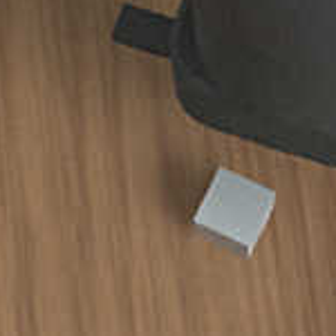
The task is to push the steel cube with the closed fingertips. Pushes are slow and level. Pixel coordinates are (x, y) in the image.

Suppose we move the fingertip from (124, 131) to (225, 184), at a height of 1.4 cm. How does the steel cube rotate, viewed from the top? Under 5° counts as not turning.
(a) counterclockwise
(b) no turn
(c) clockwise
c
